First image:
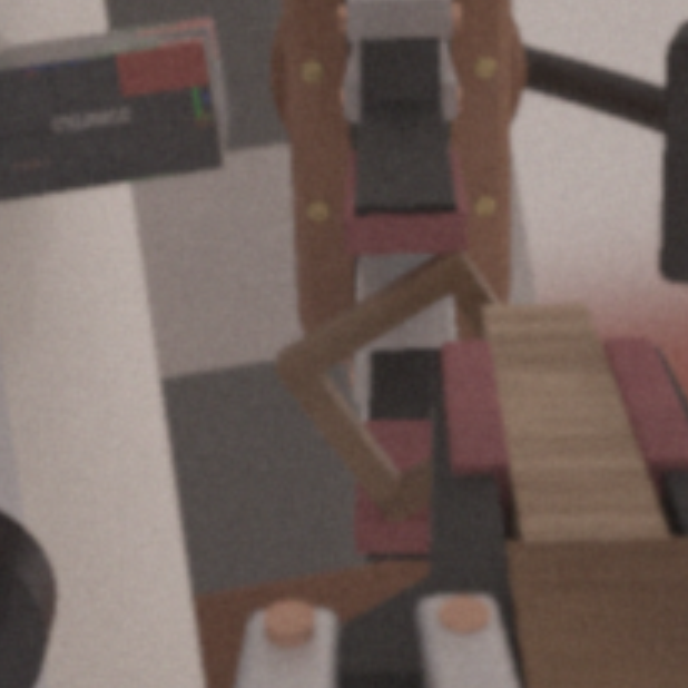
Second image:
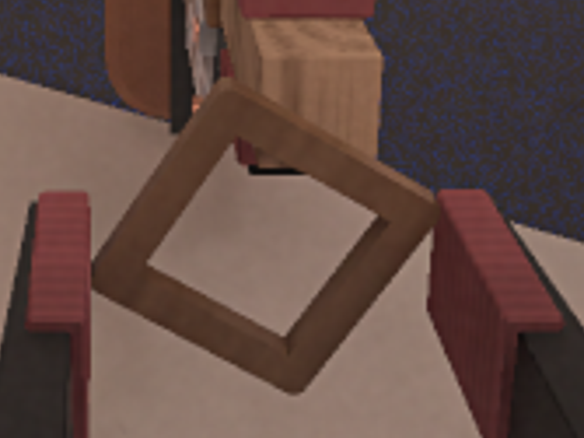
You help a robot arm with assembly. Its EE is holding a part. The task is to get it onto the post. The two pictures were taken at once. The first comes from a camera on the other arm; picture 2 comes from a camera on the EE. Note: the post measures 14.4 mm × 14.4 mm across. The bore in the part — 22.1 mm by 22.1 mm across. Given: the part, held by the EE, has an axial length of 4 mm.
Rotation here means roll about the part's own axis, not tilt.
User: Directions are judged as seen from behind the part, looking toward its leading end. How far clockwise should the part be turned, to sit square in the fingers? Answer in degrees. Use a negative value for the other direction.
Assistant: -32
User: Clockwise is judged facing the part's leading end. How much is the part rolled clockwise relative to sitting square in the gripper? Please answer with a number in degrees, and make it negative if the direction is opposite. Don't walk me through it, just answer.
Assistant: -32
